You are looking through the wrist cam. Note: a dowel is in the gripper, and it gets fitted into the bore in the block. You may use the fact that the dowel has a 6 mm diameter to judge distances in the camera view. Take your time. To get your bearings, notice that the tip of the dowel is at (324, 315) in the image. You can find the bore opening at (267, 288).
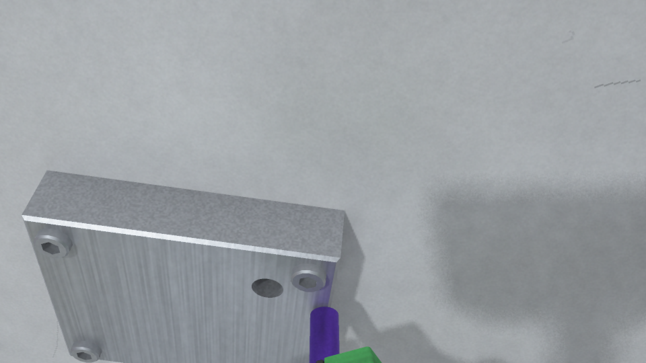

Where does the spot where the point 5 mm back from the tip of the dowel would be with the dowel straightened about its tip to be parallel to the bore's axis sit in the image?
(322, 336)

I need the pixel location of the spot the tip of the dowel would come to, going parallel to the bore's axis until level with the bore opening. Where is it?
(324, 313)

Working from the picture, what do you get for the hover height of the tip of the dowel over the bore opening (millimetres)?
0 mm

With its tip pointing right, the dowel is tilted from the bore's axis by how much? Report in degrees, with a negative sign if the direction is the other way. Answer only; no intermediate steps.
-5

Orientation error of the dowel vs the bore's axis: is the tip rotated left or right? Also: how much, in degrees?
Left, 5°

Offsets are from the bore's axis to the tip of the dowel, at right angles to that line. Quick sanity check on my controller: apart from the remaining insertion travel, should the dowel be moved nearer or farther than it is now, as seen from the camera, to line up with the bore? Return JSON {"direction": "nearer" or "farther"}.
{"direction": "nearer"}

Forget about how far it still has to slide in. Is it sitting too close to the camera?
No

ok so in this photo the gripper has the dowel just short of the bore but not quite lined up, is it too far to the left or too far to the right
too far to the right

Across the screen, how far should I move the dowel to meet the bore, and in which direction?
12 mm to the left

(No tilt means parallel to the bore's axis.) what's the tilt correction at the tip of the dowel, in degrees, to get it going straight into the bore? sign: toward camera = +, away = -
+4°

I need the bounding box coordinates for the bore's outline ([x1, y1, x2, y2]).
[251, 278, 283, 297]

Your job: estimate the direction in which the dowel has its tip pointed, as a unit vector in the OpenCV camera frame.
[0.00, -0.67, 0.75]

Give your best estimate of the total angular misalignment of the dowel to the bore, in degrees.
6°
